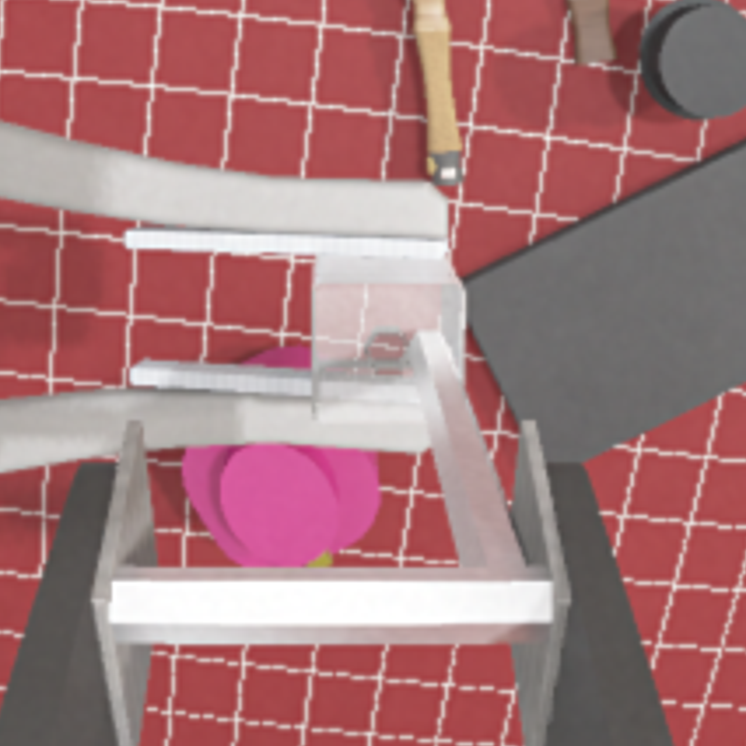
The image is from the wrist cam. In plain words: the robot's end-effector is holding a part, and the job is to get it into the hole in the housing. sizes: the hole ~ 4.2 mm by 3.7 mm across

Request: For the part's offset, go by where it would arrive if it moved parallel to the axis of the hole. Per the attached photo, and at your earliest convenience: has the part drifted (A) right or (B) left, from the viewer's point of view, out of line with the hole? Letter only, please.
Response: A
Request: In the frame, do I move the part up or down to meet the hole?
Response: down
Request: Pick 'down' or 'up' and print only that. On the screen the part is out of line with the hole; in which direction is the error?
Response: up
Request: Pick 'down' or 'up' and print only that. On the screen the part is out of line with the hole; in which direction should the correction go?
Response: down
